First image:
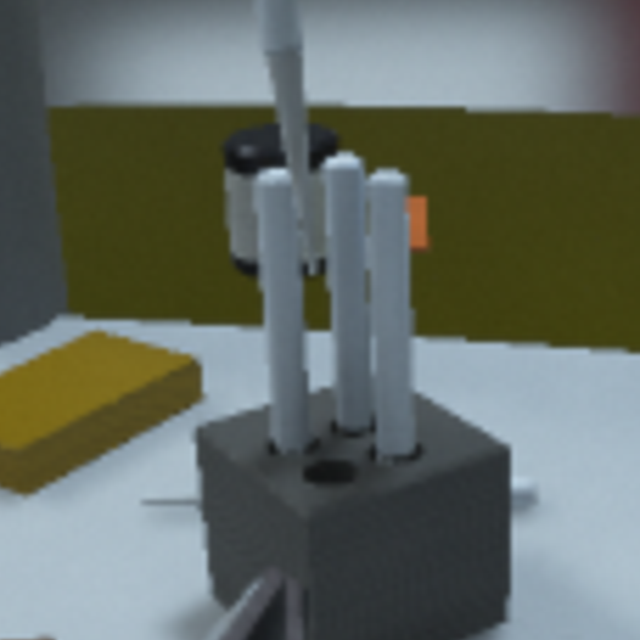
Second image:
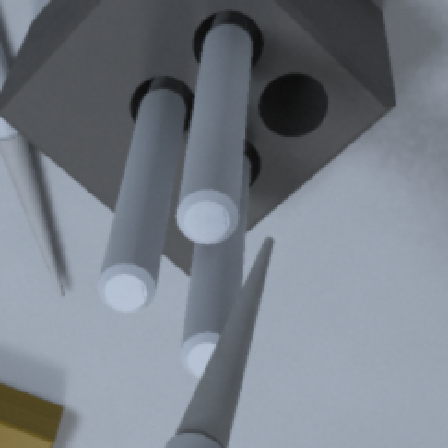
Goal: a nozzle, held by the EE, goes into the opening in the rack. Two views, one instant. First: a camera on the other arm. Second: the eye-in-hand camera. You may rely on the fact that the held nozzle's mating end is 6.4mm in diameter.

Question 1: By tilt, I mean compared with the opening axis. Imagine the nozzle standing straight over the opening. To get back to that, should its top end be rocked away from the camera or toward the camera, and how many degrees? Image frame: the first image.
Toward the camera, 12.1 degrees.
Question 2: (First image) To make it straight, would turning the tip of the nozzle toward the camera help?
No
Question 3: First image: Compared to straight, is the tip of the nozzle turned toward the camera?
Yes
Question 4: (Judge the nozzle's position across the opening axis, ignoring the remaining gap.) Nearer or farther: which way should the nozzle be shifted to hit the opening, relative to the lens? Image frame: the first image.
Nearer
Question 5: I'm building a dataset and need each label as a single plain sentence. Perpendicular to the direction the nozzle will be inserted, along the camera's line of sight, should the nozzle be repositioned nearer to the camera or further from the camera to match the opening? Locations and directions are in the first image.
It should be repositioned nearer to the camera.
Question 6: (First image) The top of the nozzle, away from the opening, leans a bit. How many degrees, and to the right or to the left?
4.5° to the left
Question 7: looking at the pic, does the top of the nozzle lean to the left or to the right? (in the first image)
left
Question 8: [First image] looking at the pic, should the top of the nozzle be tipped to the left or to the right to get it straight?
right
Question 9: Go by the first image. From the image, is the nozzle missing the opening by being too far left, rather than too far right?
Yes
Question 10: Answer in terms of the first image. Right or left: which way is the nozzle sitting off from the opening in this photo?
left
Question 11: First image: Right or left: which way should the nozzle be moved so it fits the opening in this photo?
right
